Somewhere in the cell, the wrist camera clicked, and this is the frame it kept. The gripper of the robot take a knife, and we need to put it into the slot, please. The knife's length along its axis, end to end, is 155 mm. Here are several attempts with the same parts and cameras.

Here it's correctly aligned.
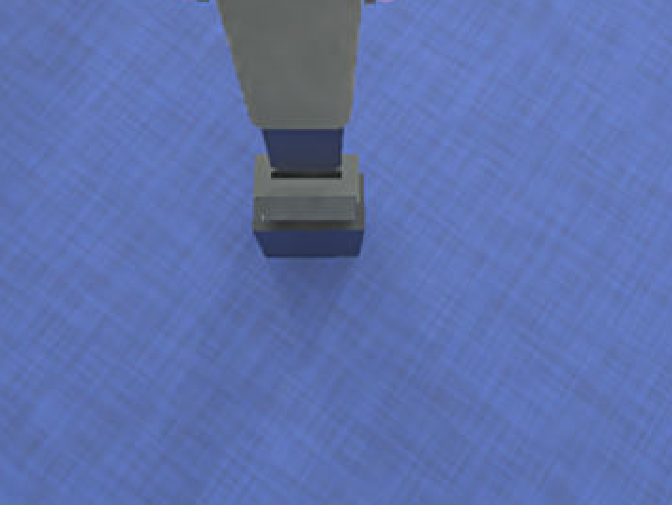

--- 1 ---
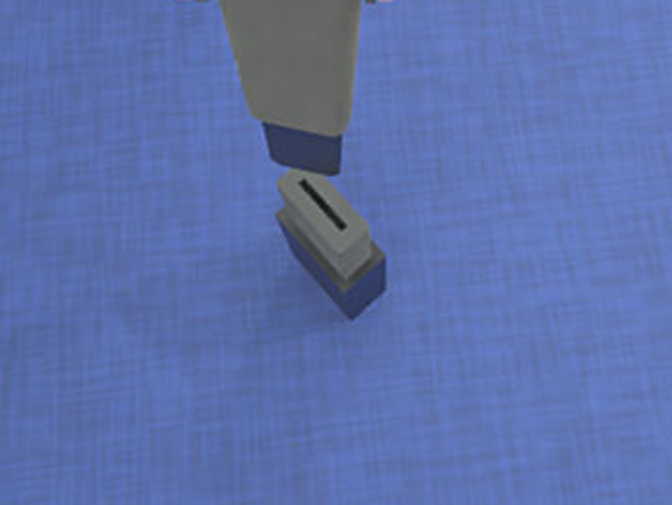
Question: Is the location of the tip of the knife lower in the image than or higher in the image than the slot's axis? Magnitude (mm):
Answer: higher, 4.4 mm
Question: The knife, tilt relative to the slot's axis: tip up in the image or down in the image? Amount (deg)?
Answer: up, 4 deg
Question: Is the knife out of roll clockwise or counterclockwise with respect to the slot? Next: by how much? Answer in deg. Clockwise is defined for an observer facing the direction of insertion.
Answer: counterclockwise, 36 deg
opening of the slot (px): (322,204)
